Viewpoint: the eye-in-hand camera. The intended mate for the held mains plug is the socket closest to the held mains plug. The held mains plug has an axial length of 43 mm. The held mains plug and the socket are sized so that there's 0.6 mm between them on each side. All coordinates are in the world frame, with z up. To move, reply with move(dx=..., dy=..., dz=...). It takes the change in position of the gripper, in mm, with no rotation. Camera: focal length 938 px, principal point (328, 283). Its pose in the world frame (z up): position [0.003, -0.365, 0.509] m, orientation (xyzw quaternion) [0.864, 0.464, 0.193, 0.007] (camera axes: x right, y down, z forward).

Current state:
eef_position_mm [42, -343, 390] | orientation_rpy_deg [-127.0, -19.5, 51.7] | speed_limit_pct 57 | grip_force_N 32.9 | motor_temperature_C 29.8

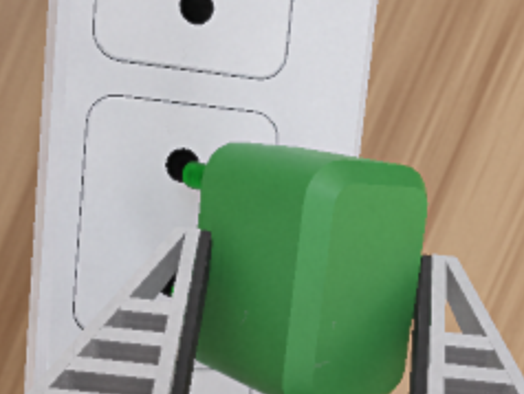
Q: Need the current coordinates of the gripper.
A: [42, -343, 390]
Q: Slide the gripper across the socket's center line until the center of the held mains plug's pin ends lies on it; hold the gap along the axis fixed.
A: move(dx=-1, dy=0, dz=0)
